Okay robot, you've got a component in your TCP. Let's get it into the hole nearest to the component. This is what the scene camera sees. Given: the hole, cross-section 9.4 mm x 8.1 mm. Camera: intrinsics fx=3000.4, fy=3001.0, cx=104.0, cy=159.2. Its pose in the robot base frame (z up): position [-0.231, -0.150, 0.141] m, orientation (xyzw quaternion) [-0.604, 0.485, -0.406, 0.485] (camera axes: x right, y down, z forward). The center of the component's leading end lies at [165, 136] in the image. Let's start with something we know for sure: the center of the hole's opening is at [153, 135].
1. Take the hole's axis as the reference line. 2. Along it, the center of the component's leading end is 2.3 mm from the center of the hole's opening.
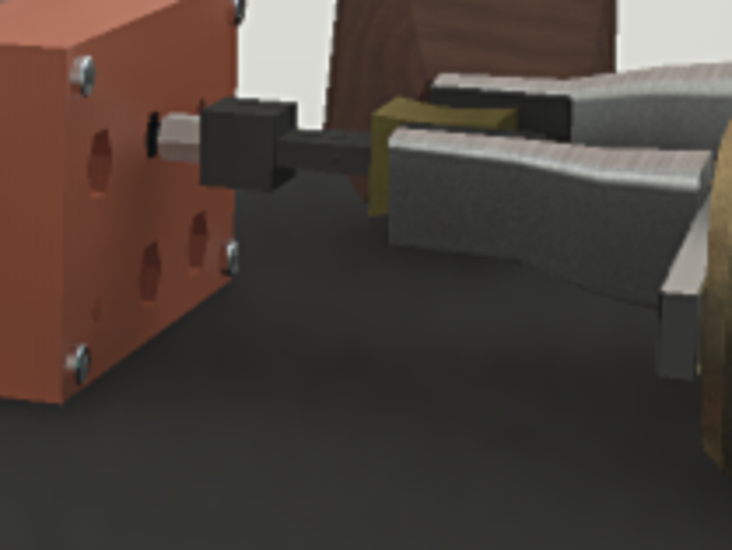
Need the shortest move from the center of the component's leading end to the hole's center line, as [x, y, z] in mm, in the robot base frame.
[0.0, 0.0, 0.1]
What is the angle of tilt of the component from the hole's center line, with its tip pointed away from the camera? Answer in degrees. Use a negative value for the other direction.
-0.1
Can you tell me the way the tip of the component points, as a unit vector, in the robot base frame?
[0.14, 0.99, 0.00]
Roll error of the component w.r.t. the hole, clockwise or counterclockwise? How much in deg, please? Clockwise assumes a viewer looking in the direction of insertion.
Can't tell exactly from this view: probably between 25.0° clockwise and 8.0° counterclockwise. I'd look again from closer, or from another side.
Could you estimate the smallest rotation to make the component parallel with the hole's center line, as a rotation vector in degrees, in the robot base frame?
[0, 0, 0]
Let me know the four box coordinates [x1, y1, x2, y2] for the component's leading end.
[158, 114, 172, 157]
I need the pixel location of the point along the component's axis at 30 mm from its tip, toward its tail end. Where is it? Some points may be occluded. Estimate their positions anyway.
[328, 150]
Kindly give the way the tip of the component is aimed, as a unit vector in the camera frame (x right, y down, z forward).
[-0.94, -0.09, 0.33]
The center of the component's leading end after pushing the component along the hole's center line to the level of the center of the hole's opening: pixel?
[153, 135]
